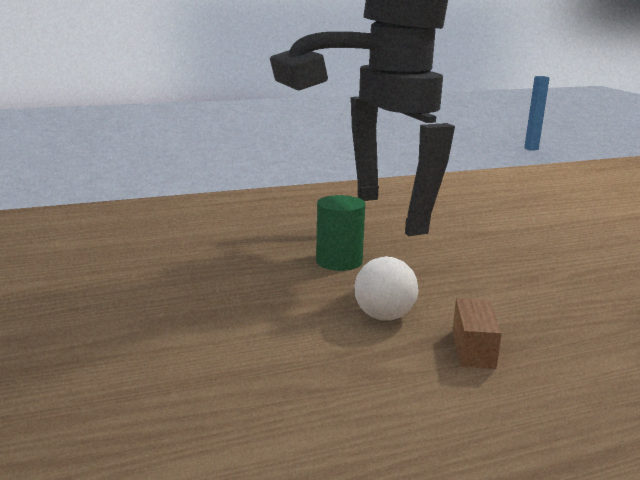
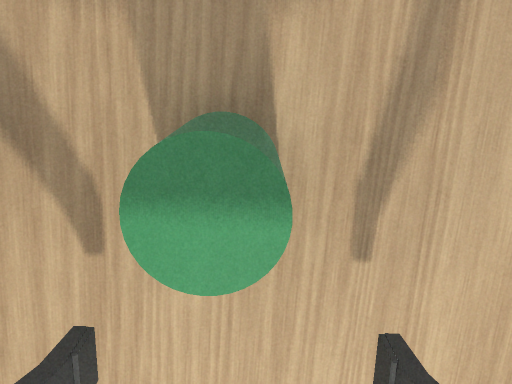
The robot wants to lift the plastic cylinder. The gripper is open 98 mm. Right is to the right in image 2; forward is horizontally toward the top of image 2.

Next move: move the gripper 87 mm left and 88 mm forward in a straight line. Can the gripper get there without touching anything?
No
